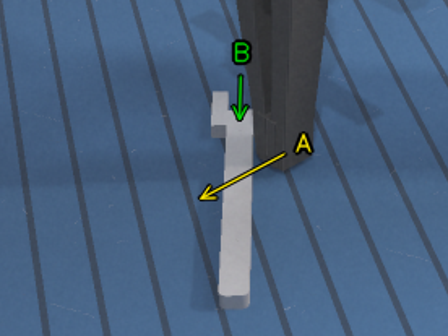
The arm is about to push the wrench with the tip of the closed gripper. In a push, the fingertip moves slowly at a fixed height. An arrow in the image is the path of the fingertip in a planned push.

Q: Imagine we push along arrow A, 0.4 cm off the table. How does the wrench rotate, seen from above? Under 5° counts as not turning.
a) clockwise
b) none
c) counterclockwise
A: c
